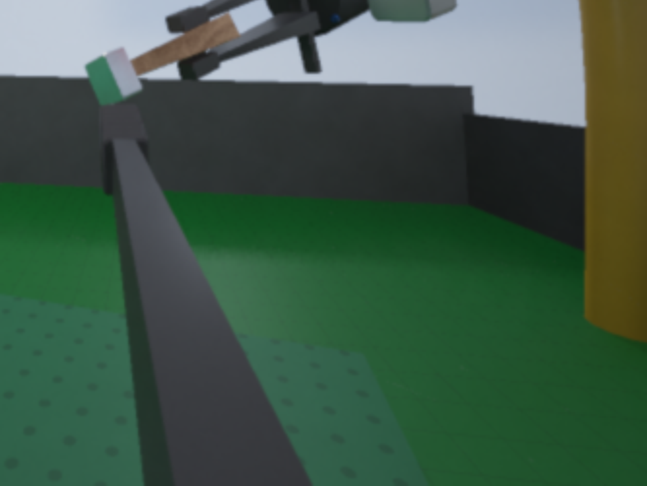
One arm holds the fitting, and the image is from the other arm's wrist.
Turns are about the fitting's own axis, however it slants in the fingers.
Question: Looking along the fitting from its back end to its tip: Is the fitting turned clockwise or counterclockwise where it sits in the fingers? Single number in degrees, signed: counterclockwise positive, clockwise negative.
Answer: -17

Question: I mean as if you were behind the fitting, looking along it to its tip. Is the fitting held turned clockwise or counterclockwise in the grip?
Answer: clockwise

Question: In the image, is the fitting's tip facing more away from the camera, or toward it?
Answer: toward

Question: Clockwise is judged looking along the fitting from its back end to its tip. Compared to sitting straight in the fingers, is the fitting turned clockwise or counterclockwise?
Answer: clockwise
